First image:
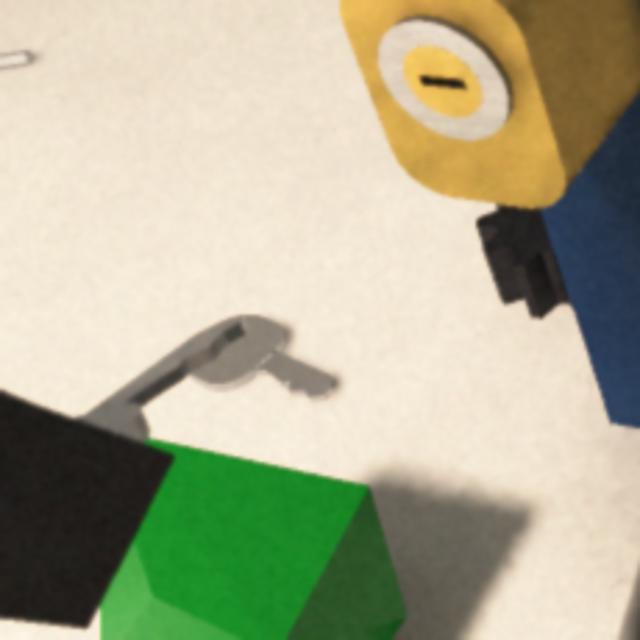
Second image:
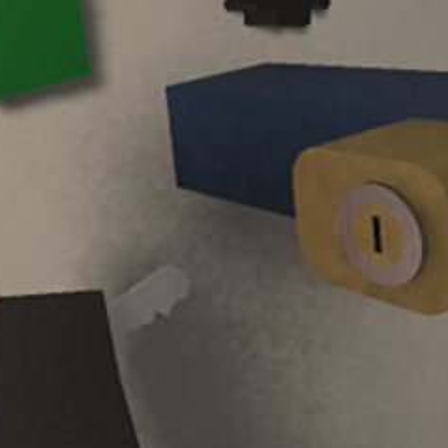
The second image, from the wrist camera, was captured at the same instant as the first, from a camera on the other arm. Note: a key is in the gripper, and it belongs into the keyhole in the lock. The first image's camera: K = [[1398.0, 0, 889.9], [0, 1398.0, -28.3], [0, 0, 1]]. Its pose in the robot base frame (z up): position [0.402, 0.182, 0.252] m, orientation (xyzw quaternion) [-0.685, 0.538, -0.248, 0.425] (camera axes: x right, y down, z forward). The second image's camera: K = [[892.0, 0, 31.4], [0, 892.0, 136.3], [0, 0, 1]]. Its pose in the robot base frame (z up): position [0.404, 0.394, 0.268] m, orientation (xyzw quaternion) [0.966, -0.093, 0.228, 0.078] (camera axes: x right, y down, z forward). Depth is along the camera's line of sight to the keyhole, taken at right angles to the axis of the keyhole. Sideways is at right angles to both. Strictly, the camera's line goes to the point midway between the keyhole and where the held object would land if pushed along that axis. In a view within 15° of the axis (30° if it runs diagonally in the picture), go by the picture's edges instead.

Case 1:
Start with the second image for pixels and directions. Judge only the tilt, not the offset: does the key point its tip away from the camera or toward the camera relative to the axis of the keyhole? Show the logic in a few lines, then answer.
If it were straight, the key would be seen about 58° from end-on
It's seen about 46° from end-on
Its back end leans 58 - 46 = 12° toward the camera, so its tip points away from the camera
Answer: Away
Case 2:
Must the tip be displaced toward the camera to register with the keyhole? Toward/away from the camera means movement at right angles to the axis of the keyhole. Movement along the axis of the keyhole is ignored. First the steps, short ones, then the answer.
The second image: tip at (184, 277), keyhole at (377, 234)
The first image: tip at (238, 321), keyhole at (442, 82)
Let g be the gap along the axis, d the offset away from the second image's camera, and s the offset downward in the second image
s ≈ -5.1 mm
In the second image it looks 38.2 mm out along the axis: 0.72 g + 0.69 d + 0.01 s = 38.2
In the first image it looks 2.2 mm across the axis (right is positive): 0.96 d + 0.27 s = 2.2
Solving: g = 49.6 mm, d = 3.7 mm
Answer: Yes
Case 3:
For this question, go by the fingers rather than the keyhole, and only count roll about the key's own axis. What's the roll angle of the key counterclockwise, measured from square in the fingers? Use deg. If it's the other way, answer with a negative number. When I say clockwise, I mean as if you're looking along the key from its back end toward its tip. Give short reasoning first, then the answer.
Across its tip, its midline runs from (182, 272) to (187, 283)
Square in the fingers, that would run from (184, 272) to (184, 283)
So it's rolled about 28° counterclockwise
Answer: 28
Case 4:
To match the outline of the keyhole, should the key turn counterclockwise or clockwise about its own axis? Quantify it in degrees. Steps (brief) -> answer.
Across its tip, its midline runs from (182, 272) to (187, 283)
Matched to the keyhole, that would run from (183, 272) to (185, 283)
So it's rolled about 18° counterclockwise
Answer: Clockwise, 18°
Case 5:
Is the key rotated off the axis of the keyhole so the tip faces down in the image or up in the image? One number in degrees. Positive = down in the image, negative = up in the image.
-12
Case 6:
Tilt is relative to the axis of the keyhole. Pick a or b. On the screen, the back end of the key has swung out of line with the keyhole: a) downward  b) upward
a
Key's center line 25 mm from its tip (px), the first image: (101, 423)
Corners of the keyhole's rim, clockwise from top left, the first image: (418, 74), (463, 79), (467, 89), (421, 85)
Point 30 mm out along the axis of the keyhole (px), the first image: (329, 202)
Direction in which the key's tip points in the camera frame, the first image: [0.23, -0.26, 0.94]
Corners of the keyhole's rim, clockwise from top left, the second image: (371, 215), (379, 216), (382, 254), (374, 252)
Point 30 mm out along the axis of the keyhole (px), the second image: (275, 271)
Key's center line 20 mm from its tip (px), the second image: (123, 322)
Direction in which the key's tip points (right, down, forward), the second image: [0.69, -0.33, 0.64]
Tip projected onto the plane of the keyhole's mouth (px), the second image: (357, 217)
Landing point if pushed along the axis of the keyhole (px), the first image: (436, 107)
